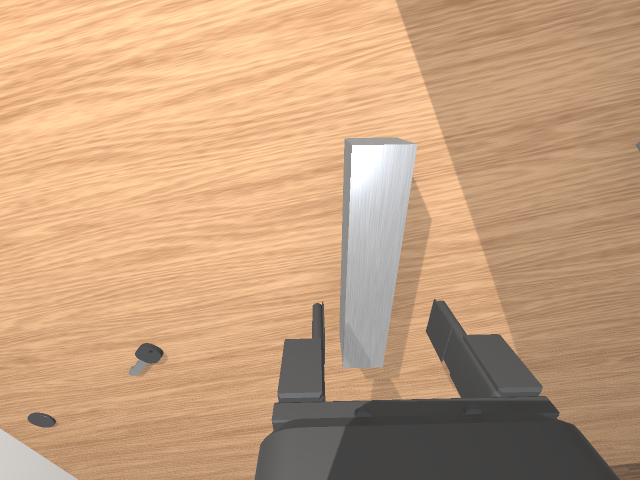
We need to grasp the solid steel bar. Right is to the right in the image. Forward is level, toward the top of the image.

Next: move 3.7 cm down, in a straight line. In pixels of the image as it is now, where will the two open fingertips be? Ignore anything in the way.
(322, 275) and (406, 273)

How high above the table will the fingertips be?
1.1 cm

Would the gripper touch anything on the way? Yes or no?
No

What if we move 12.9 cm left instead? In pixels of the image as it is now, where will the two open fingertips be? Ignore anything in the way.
(72, 321) and (180, 318)

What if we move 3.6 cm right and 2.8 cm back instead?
(386, 353) and (481, 351)

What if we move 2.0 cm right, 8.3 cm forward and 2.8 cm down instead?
(366, 140) and (483, 138)

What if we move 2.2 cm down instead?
(322, 290) and (414, 288)

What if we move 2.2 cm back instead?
(323, 347) and (421, 345)

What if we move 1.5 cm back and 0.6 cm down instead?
(323, 330) and (419, 328)

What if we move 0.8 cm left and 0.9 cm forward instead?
(308, 305) and (418, 302)

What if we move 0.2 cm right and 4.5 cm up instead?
(333, 411) and (486, 407)
